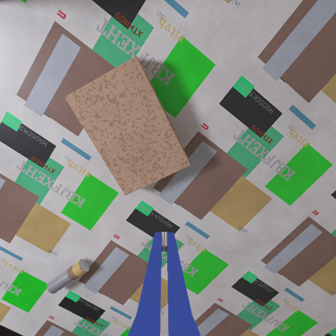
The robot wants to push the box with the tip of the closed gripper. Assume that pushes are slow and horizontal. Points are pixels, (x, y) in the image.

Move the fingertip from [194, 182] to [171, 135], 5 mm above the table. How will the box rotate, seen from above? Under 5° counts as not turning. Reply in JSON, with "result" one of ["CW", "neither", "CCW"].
{"result": "CCW"}

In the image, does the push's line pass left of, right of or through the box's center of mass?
Right of it

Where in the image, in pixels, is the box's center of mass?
[132, 130]

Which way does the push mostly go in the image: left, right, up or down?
up
